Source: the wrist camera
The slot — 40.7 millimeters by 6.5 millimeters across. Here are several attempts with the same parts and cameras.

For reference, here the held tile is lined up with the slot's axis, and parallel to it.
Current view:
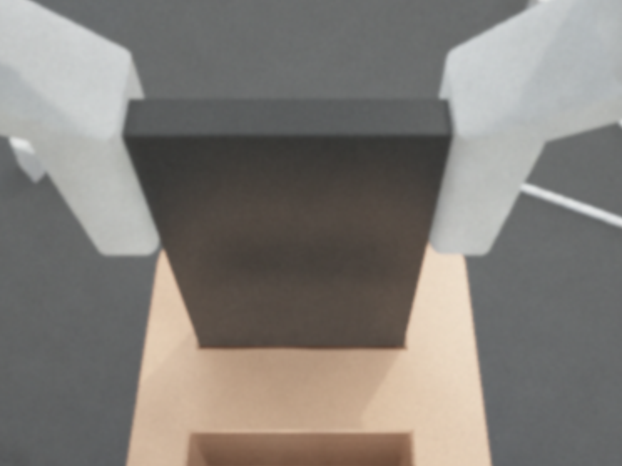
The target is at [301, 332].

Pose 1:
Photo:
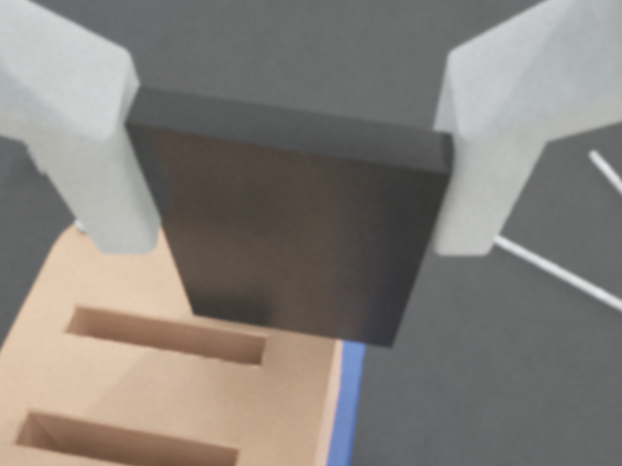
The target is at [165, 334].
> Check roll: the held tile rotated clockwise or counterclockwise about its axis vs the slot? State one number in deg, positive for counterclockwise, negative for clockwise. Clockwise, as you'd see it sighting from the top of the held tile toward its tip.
+1
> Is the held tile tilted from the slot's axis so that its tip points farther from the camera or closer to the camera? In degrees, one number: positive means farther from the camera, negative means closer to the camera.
+8
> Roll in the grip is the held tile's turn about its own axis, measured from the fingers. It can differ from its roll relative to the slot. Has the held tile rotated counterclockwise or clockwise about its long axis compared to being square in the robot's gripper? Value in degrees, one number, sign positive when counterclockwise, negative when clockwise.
-9
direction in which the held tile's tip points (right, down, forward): [-0.03, 0.49, 0.87]

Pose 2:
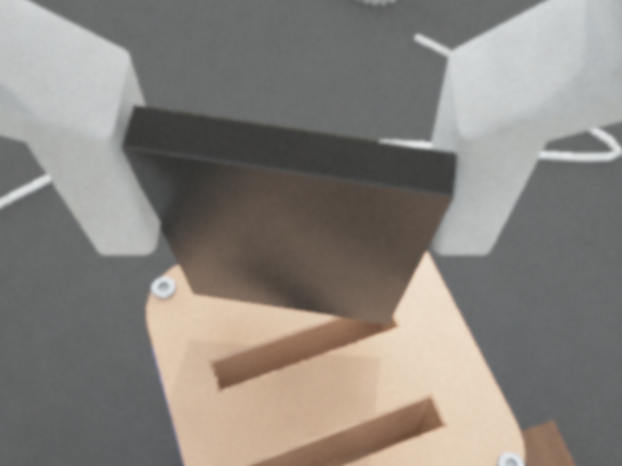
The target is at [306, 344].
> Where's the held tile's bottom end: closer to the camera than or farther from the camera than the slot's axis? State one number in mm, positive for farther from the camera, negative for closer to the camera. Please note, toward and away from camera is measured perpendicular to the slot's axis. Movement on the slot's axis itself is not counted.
+5.8
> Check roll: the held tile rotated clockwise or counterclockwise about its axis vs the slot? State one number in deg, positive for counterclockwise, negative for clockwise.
-29
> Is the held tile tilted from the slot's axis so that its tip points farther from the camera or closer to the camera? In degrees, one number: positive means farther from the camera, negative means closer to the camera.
+10
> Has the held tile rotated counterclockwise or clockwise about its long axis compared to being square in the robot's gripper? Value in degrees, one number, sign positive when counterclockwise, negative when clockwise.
-8
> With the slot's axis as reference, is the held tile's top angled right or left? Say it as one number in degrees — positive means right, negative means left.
+1
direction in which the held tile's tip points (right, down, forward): [-0.04, 0.38, 0.93]

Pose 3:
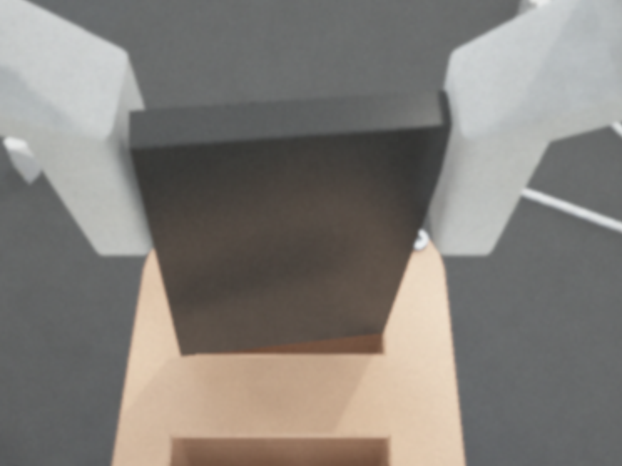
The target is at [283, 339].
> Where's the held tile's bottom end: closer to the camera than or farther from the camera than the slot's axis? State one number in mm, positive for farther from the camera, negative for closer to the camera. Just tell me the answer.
-0.2
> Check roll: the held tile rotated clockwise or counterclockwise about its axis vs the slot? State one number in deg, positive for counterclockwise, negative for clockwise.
+9
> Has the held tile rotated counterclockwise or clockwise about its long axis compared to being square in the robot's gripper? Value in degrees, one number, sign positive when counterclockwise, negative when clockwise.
+9
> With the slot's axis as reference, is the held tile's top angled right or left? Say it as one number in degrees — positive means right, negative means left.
+4
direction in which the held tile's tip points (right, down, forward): [-0.08, 0.55, 0.83]

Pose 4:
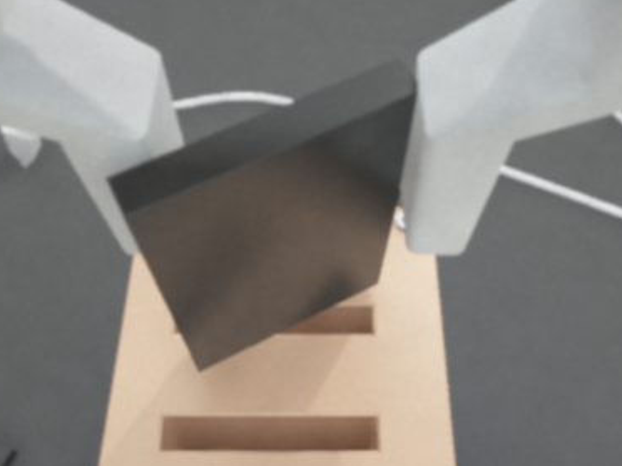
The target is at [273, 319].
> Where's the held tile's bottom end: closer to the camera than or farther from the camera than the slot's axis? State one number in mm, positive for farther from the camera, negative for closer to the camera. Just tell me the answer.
-0.4
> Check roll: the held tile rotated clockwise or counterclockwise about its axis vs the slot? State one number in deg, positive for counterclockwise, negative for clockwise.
+28
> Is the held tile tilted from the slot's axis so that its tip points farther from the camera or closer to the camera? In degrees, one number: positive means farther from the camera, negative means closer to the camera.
+4
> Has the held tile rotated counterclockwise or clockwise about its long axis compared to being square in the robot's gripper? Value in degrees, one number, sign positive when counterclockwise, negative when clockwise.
+28
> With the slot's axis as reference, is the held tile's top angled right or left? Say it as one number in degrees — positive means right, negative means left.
+1
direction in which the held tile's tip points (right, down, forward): [-0.02, 0.47, 0.88]

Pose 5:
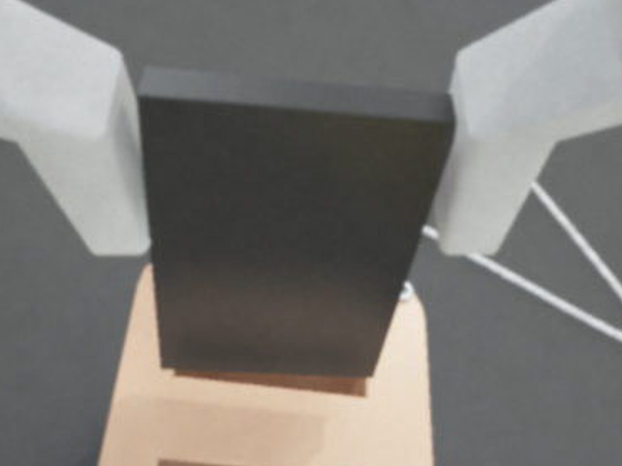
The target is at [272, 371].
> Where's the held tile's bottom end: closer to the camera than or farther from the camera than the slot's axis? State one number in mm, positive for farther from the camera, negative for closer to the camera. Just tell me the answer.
-3.6
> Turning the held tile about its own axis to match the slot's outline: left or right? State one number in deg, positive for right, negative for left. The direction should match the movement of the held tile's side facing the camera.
-2
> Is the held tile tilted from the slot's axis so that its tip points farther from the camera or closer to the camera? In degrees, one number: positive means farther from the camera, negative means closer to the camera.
-7
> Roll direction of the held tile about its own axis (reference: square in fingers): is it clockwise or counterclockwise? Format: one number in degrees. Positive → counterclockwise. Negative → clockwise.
+2
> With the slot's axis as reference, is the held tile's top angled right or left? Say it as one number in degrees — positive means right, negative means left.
-7
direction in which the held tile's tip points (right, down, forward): [-0.12, 0.68, 0.72]

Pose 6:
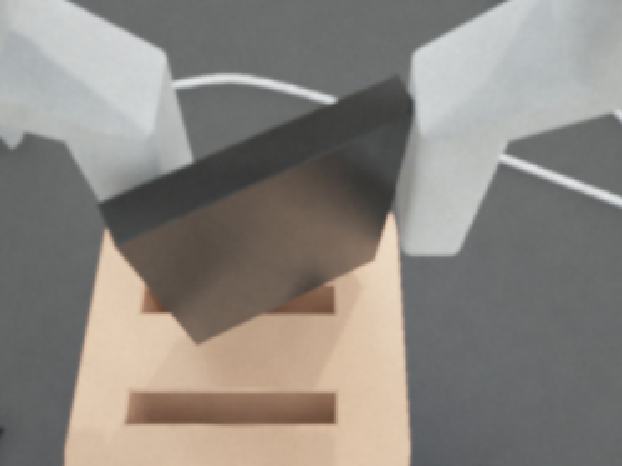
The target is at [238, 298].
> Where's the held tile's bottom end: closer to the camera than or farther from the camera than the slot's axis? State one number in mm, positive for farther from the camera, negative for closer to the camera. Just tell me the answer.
-2.0
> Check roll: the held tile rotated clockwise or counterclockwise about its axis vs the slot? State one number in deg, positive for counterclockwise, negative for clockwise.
+27
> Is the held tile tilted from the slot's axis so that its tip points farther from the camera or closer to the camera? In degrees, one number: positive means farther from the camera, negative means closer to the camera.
+10
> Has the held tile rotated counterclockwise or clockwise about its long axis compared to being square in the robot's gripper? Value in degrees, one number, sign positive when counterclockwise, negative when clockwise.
+27
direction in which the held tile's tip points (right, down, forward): [-0.02, 0.35, 0.94]

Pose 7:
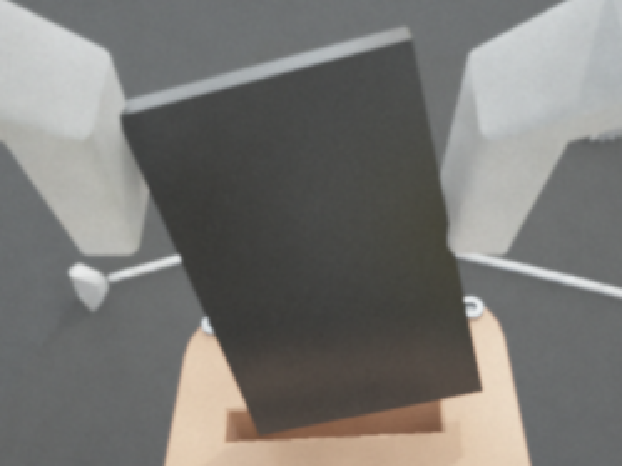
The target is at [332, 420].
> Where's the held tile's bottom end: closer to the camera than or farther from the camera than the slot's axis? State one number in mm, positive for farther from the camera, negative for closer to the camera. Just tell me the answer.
-1.6
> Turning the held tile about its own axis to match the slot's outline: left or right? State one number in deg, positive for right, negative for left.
-4
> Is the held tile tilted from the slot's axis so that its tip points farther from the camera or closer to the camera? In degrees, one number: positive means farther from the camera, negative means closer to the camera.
-15
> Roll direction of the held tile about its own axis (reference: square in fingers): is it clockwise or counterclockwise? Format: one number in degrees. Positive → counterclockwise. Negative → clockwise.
+1
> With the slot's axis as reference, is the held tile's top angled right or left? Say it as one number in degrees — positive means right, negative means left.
-6
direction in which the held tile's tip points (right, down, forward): [0.26, 0.83, 0.50]
